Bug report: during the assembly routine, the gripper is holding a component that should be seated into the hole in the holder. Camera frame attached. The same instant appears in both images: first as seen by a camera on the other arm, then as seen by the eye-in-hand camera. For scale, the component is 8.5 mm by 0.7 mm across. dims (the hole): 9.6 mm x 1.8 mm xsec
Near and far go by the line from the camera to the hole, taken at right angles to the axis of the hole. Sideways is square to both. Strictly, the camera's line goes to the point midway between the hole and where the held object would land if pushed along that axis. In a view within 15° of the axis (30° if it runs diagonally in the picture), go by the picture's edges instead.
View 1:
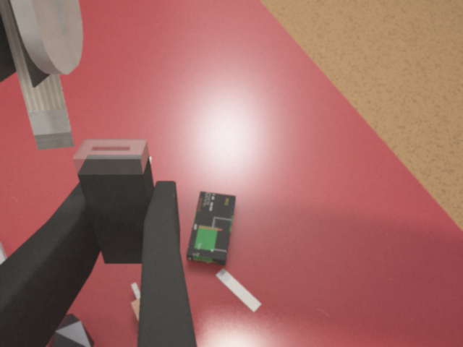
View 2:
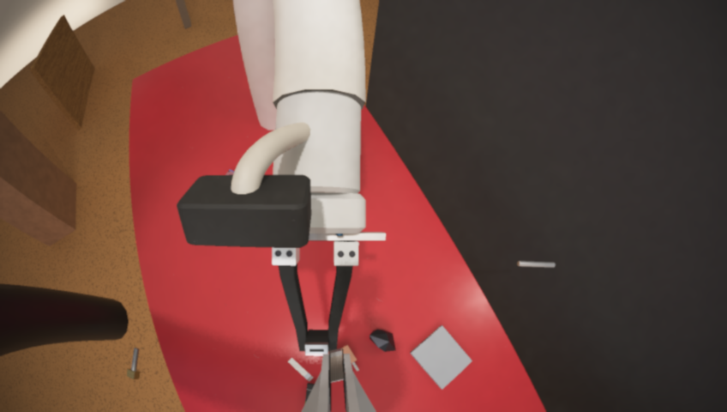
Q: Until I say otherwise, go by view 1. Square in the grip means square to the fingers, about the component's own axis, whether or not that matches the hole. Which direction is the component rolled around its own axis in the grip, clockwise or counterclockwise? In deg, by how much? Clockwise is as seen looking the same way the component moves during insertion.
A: counterclockwise, 15 deg
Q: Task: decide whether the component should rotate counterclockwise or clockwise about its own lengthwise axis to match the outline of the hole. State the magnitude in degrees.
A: clockwise, 15 deg
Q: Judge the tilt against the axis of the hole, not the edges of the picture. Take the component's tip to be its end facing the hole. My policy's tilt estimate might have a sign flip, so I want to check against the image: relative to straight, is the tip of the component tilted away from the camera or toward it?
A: The tip is tilted toward the camera.
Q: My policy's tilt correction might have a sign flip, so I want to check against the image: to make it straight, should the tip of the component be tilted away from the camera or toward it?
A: The tip should be tilted away from the camera.
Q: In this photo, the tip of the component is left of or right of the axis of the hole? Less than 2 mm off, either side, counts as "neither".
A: left
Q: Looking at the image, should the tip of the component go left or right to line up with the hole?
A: right
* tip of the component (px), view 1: (56, 147)
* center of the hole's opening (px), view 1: (110, 147)
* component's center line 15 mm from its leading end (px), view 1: (42, 89)
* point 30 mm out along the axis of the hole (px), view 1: (82, 24)
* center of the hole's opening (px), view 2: (316, 350)
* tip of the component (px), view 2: (335, 349)
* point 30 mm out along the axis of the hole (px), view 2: (314, 366)
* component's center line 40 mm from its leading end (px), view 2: (336, 379)
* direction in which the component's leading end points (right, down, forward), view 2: [-0.12, -0.01, 0.99]
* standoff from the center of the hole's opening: 0.3 mm
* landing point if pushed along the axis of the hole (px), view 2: (335, 349)
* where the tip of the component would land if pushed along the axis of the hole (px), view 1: (56, 148)
